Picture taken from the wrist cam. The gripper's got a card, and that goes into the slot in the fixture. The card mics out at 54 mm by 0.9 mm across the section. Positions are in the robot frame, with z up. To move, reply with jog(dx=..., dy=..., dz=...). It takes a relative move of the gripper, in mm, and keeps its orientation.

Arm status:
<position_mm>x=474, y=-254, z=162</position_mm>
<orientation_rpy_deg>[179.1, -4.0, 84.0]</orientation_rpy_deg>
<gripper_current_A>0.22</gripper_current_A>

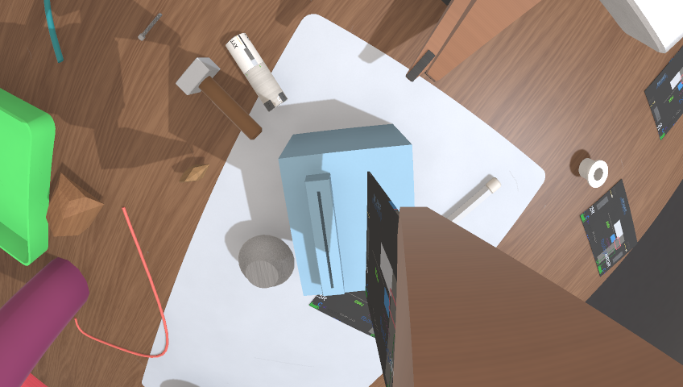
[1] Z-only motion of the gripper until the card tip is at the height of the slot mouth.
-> jog(dx=0, dy=0, dz=-22)
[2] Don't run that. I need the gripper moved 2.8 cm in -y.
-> jog(dx=0, dy=-28, dz=0)
